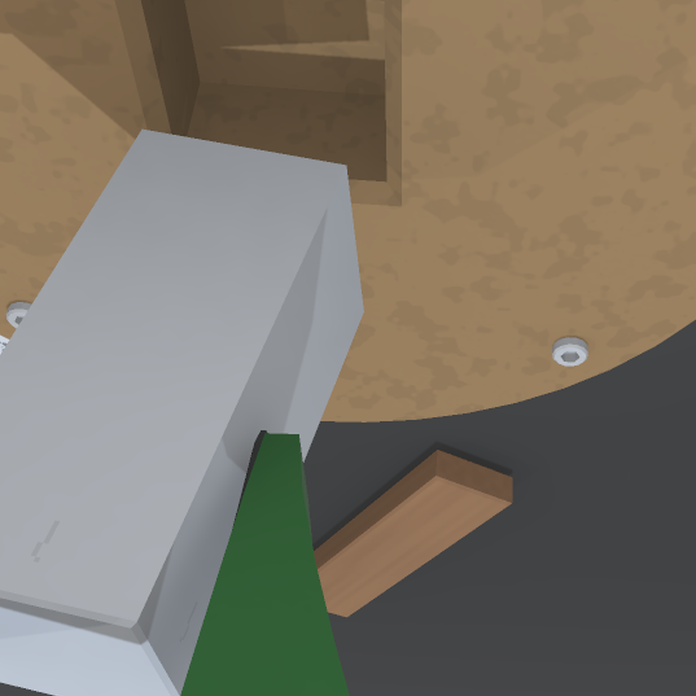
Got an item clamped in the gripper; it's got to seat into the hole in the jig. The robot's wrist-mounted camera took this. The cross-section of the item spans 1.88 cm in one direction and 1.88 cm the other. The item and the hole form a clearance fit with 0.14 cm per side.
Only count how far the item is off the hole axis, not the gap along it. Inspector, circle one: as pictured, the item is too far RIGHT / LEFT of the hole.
Right
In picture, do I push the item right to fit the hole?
No
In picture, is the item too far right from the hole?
Yes
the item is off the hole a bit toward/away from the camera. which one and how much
away, 5 mm
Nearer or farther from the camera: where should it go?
nearer
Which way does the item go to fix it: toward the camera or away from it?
Toward the camera, 5 mm.
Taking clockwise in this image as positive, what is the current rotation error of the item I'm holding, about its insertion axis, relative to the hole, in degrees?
-3°
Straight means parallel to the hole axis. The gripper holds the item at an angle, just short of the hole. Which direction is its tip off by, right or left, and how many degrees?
Right, 12 degrees
